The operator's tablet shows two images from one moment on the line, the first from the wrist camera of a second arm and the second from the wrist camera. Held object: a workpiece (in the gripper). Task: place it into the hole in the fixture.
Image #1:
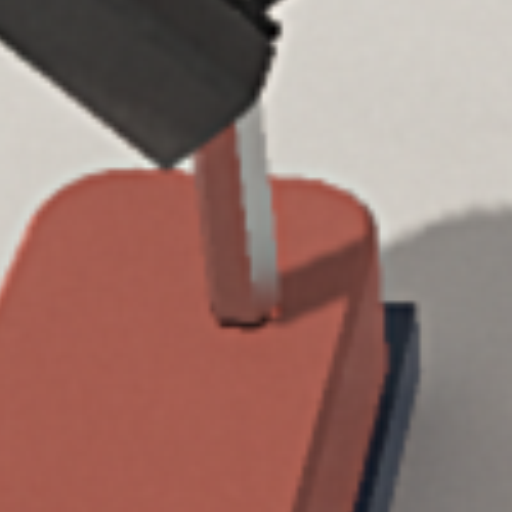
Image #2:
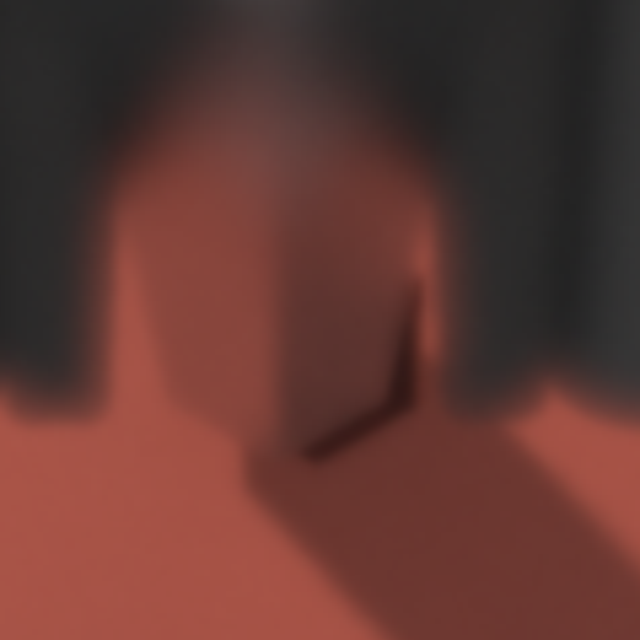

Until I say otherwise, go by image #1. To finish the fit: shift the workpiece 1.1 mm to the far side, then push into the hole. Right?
Yes. It's already straight, so go ahead.
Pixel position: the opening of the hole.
[246, 307]
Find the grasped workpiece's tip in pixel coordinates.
[244, 303]
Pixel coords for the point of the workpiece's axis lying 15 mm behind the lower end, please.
[230, 167]
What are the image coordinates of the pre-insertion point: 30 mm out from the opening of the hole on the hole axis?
[216, 25]
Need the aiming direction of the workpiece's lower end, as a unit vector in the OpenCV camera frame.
[0.06, 0.83, 0.56]
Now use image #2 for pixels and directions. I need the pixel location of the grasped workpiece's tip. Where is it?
[275, 342]
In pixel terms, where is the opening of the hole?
[316, 341]
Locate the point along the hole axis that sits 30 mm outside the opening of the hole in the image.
[335, 76]
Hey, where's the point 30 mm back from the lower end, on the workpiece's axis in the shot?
[272, 73]
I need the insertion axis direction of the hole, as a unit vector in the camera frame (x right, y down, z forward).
[0.02, 0.16, 0.99]
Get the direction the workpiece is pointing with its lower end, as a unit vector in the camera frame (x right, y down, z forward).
[0.02, 0.16, 0.99]
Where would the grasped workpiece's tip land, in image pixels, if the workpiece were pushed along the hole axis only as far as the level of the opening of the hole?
[275, 350]
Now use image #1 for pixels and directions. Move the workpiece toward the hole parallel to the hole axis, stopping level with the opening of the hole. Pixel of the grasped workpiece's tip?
[246, 315]
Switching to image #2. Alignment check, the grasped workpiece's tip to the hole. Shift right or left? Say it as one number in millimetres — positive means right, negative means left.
1.1
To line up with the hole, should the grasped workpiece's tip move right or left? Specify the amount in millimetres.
Right, 1.1 mm
